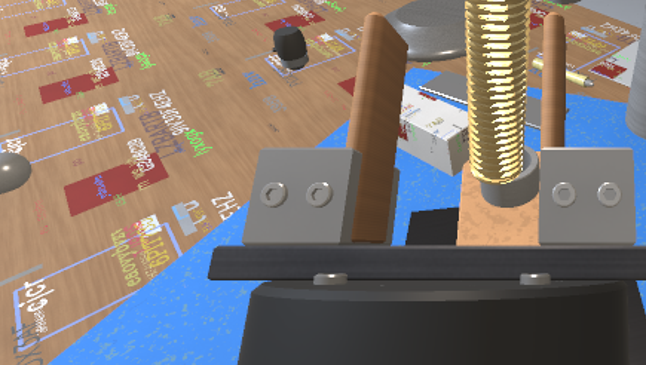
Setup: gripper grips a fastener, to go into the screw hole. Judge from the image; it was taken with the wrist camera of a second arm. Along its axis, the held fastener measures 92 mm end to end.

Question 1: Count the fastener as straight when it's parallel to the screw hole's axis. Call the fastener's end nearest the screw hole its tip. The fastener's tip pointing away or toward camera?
away

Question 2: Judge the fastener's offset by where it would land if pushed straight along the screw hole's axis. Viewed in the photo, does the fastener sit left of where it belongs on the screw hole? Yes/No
Yes

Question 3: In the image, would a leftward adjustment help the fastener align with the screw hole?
No

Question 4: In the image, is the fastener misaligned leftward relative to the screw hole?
Yes

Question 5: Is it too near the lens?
Yes

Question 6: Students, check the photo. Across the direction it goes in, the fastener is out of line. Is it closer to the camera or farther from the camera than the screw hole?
Closer

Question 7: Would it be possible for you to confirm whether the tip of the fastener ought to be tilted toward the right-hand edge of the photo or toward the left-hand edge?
It ought to be tilted toward the right-hand edge.

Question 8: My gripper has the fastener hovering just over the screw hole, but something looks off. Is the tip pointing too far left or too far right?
Too far left.

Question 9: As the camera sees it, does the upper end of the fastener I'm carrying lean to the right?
Yes
